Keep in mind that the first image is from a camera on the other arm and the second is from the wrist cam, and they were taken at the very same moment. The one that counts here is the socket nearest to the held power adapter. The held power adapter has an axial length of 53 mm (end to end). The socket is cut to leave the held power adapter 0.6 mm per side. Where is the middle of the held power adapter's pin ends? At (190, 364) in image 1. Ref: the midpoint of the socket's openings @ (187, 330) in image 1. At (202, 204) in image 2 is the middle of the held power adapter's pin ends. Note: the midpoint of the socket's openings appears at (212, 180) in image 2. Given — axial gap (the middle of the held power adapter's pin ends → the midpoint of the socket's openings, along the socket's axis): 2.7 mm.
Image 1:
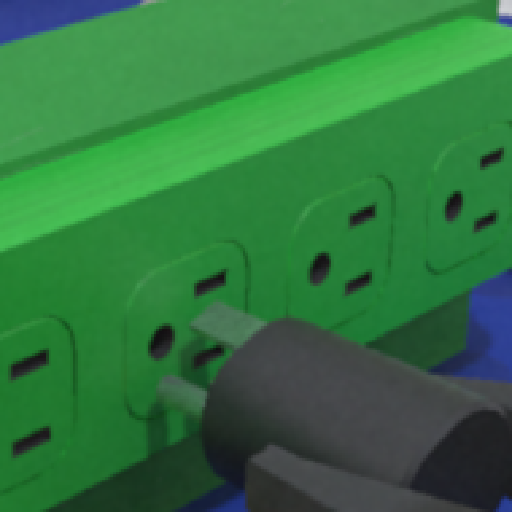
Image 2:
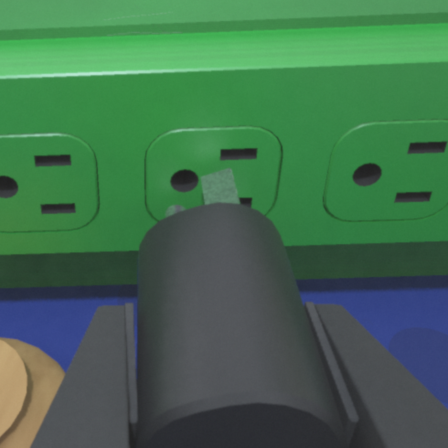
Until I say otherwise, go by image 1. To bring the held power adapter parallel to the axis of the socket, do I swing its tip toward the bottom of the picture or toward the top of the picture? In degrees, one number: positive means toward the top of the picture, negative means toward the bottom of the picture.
-1
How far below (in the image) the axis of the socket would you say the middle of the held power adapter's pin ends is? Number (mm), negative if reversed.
4.8
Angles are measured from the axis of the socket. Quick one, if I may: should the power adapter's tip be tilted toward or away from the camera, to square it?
Toward
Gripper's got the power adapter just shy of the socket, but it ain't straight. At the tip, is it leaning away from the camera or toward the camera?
Away
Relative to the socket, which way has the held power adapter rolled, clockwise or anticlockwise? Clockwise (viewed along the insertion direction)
anticlockwise
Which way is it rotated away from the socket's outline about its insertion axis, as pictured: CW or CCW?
CCW
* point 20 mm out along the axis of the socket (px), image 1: (284, 372)
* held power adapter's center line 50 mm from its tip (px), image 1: (439, 484)
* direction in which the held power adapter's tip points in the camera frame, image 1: [-0.71, -0.34, 0.61]
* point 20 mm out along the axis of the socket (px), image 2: (229, 245)
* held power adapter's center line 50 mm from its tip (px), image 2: (237, 436)
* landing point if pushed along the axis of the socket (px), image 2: (200, 196)
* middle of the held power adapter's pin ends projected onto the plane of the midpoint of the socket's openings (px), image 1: (177, 359)
